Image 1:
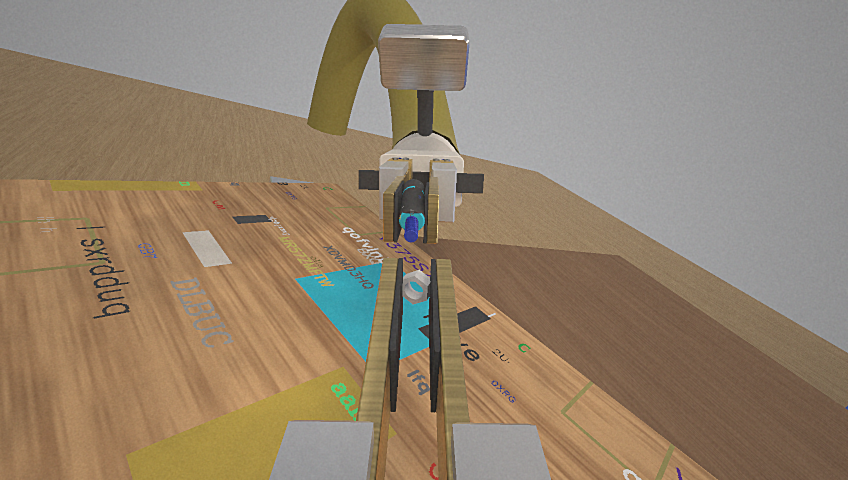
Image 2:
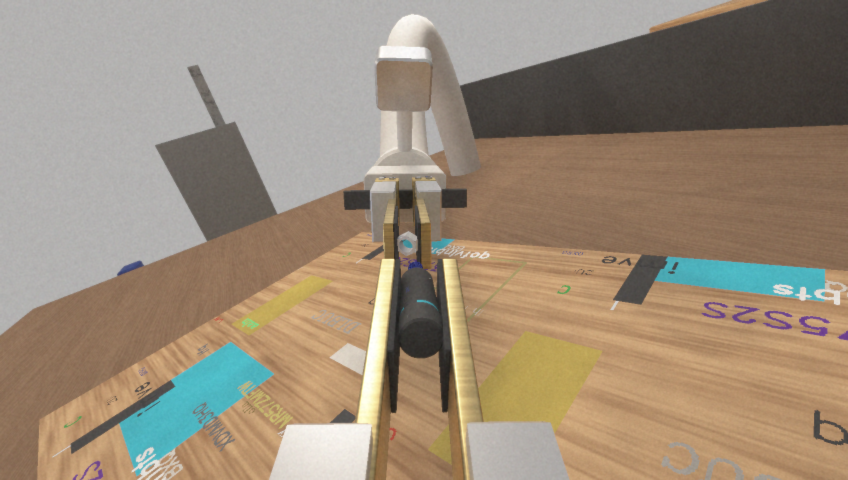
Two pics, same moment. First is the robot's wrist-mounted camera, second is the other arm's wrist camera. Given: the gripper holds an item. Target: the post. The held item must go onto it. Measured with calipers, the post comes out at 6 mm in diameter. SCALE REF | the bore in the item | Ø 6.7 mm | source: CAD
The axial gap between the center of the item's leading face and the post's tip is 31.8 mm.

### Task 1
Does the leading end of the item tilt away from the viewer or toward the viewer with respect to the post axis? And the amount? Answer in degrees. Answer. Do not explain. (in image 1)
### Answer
Away, 7°

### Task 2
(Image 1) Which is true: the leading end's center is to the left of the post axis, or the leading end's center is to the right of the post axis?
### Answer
Right

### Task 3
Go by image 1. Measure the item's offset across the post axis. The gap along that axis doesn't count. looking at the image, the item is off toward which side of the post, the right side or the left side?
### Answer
the right side

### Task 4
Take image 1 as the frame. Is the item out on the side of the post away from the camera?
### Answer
Yes

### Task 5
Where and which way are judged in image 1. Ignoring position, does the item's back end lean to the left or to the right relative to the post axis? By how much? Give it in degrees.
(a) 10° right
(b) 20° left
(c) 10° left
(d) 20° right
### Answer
b

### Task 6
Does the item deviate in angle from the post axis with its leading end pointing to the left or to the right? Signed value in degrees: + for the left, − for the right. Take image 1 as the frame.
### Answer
-20

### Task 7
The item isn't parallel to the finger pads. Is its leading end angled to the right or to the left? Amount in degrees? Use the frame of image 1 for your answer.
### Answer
Right, 20°

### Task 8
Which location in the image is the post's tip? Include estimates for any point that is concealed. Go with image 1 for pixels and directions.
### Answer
[411, 236]

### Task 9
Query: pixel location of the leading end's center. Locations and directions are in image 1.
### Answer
[418, 283]

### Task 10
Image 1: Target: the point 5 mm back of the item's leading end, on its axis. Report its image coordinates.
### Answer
[413, 290]

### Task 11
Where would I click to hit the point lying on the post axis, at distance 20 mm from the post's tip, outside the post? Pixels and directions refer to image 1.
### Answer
[409, 262]

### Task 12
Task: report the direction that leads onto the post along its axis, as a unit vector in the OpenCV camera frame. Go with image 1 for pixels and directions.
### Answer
[0.00, -0.50, 0.87]

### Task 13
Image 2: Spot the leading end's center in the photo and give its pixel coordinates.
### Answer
[405, 246]

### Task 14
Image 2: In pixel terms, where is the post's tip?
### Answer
[415, 268]

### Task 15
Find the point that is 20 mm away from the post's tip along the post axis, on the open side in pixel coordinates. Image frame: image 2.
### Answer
[414, 252]

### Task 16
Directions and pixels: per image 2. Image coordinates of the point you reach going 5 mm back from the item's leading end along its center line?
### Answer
[409, 241]

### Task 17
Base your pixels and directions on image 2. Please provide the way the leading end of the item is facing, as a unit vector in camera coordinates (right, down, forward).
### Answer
[-0.29, 0.38, -0.88]

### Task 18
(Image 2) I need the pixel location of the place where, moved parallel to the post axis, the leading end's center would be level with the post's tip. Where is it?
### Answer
[406, 270]

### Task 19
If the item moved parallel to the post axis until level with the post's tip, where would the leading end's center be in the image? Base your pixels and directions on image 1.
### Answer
[419, 238]
